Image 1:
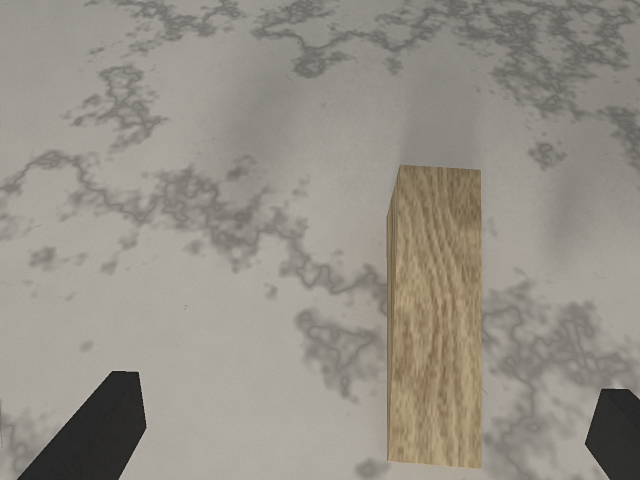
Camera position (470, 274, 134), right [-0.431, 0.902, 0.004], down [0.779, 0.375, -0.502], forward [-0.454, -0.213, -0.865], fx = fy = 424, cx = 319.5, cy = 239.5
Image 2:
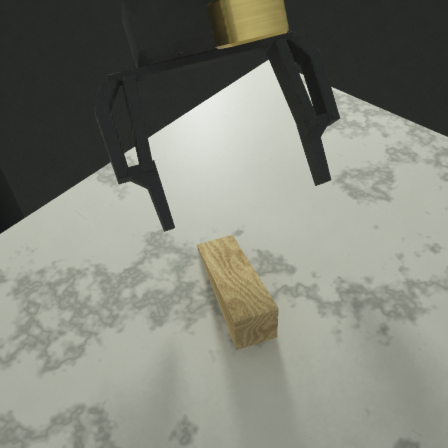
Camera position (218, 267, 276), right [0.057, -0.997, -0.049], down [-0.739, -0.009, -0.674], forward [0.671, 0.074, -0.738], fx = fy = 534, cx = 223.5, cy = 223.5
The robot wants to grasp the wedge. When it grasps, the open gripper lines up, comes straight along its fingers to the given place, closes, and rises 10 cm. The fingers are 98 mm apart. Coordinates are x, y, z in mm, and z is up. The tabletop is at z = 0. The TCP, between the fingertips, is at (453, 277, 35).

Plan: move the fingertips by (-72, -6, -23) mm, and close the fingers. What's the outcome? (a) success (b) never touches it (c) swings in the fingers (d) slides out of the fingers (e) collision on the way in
a

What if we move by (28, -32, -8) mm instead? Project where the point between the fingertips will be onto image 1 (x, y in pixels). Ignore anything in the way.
(181, 468)

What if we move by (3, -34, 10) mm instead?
(218, 341)
